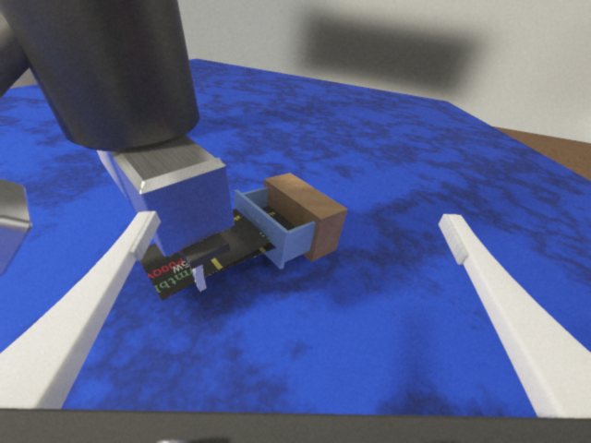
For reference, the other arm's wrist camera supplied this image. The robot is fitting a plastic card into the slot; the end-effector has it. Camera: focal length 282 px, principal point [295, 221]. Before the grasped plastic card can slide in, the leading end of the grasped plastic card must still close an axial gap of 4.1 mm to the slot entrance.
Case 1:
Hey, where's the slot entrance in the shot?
[256, 220]

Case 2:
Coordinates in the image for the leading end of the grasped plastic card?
[252, 224]

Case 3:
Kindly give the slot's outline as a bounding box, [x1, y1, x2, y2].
[239, 203, 277, 239]

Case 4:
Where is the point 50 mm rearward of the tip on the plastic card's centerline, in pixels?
[196, 250]

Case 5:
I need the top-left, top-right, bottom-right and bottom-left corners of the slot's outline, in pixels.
[239, 203], [277, 236], [276, 239], [239, 206]

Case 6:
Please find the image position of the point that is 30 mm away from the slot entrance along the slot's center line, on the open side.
[224, 231]

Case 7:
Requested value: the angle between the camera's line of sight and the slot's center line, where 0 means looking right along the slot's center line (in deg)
60 deg

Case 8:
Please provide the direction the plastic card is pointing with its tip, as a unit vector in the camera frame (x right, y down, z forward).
[0.76, -0.40, 0.51]

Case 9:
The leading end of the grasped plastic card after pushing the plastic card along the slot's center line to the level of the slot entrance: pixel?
[256, 222]

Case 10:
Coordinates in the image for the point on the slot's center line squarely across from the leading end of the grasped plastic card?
[252, 221]

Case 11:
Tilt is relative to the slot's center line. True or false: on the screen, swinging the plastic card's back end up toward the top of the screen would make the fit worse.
False

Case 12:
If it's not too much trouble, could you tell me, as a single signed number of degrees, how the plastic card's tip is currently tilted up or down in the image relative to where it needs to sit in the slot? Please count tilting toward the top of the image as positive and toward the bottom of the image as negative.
+6°

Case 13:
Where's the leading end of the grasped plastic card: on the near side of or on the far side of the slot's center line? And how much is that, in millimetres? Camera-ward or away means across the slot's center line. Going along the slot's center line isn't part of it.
far side, 1.5 mm

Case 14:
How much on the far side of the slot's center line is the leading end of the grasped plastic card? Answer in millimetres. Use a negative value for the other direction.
1.5

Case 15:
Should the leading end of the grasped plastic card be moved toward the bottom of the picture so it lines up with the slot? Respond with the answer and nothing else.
no

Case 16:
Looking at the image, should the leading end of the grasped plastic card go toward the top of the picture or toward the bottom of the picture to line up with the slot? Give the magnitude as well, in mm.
up, 1.7 mm

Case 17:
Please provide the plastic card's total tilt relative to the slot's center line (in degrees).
9 deg
